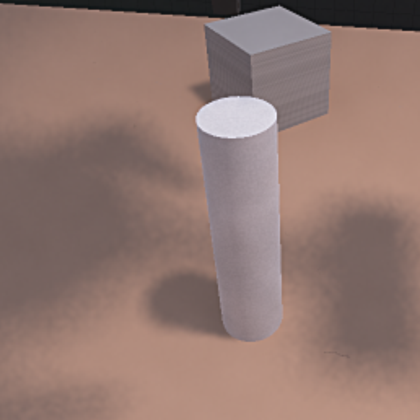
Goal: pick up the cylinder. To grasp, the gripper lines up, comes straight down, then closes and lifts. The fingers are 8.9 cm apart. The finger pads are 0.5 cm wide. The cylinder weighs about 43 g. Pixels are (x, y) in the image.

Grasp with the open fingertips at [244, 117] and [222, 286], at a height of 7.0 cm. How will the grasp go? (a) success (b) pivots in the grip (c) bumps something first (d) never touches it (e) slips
a
